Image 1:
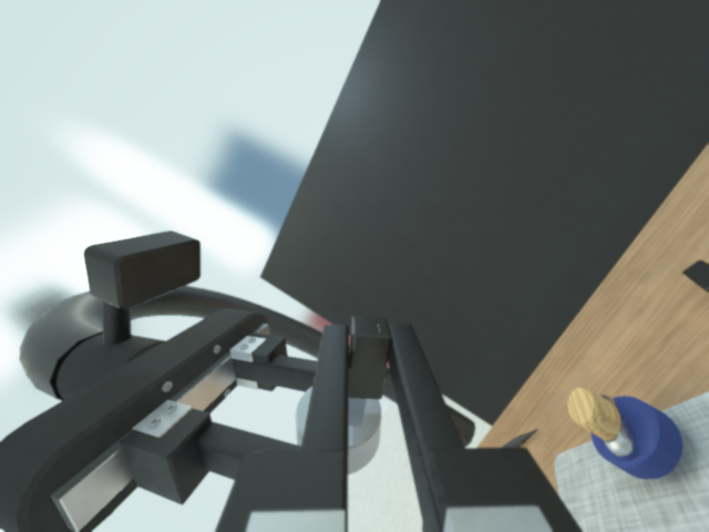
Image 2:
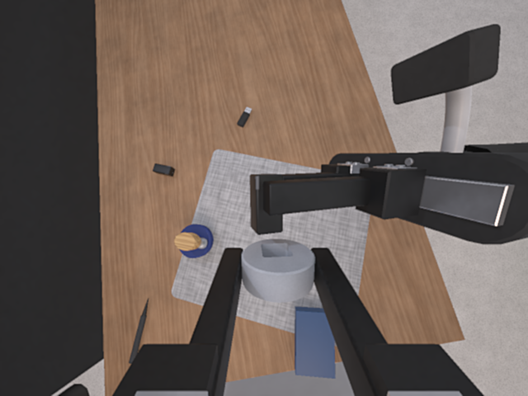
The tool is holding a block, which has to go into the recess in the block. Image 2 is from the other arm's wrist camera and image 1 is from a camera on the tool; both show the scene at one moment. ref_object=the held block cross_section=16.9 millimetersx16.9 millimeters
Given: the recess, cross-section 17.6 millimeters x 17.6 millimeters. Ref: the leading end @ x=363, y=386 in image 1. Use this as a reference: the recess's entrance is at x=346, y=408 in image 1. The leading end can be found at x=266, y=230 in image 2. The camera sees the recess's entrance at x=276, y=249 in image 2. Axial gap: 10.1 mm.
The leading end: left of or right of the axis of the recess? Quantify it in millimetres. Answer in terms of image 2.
left, 6.2 mm
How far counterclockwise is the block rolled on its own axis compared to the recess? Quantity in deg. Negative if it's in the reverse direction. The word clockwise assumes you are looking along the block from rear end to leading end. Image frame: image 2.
14
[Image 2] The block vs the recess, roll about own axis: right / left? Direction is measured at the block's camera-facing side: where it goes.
right
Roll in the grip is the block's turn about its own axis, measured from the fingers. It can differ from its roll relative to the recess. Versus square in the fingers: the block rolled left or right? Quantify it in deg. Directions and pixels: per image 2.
0°
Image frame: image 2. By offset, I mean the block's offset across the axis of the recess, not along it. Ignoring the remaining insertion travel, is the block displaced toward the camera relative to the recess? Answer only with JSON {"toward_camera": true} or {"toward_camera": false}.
{"toward_camera": false}
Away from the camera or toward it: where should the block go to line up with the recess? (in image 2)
Toward it
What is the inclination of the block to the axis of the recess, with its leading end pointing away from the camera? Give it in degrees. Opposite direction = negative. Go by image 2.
-3
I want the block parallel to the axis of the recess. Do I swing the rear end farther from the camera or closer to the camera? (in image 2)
closer
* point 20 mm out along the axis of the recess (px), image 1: x=347, y=375
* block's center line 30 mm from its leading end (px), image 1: x=369, y=334
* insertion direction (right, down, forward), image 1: [-0.03, 0.95, 0.31]
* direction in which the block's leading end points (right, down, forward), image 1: [-0.08, 0.94, 0.32]
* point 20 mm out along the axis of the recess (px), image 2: x=276, y=218
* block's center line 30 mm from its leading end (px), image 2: x=265, y=182
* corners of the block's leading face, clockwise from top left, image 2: x=251, y=227, x=273, y=225, x=281, y=232, x=258, y=235
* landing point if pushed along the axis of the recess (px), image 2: x=266, y=244
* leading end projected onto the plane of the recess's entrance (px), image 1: x=362, y=402
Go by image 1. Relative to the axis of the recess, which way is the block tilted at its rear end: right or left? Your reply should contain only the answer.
right
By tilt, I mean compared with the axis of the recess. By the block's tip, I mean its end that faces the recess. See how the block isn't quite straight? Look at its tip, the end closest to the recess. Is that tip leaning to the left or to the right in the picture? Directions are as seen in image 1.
Left
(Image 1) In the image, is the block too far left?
No
